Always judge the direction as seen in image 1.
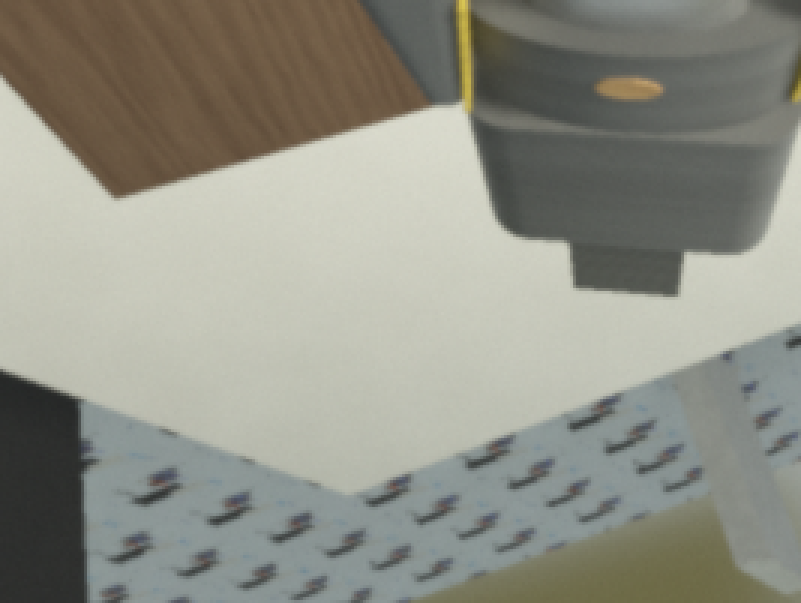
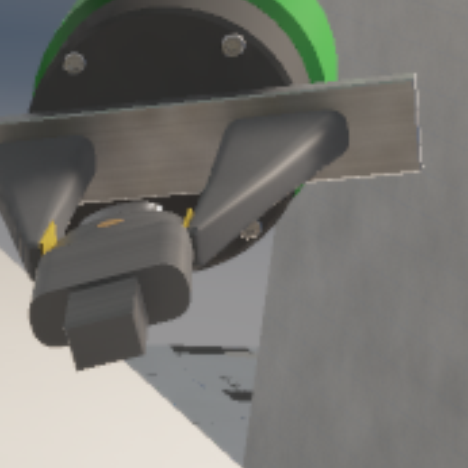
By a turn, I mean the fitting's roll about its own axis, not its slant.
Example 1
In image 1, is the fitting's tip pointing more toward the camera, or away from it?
Away

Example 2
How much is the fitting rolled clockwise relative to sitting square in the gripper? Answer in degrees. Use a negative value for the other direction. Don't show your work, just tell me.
9
